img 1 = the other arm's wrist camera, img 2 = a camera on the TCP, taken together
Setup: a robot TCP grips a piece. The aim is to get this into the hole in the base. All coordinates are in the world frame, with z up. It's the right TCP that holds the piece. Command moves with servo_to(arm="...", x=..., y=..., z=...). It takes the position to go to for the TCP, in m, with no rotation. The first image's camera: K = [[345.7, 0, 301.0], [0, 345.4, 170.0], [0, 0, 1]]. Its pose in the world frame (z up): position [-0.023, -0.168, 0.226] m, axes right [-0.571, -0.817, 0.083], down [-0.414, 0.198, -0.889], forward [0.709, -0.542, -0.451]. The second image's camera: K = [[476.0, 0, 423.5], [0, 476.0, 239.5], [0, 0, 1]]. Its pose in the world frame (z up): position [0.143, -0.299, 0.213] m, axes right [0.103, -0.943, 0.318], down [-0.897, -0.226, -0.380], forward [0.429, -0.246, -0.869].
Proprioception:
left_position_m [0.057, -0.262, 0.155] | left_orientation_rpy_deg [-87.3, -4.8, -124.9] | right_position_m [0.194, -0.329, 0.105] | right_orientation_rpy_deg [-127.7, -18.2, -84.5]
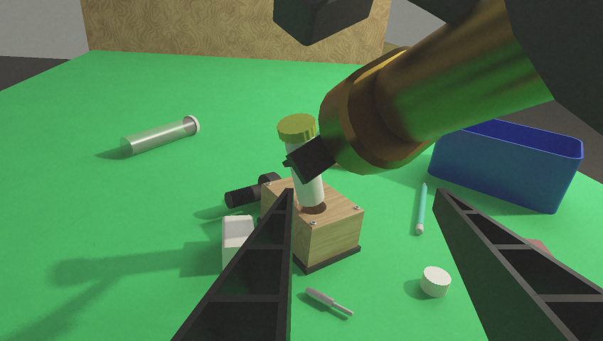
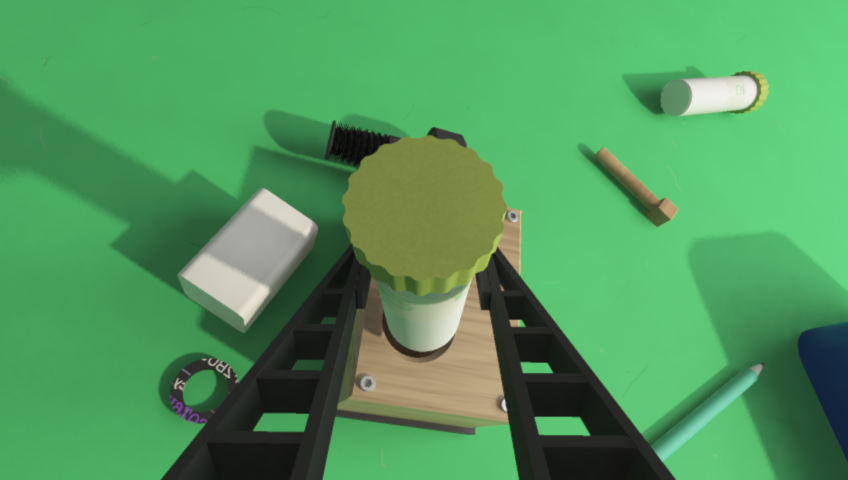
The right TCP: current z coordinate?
0.105
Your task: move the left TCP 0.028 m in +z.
servo_to(arm="left", x=0.057, y=-0.262, z=0.183)
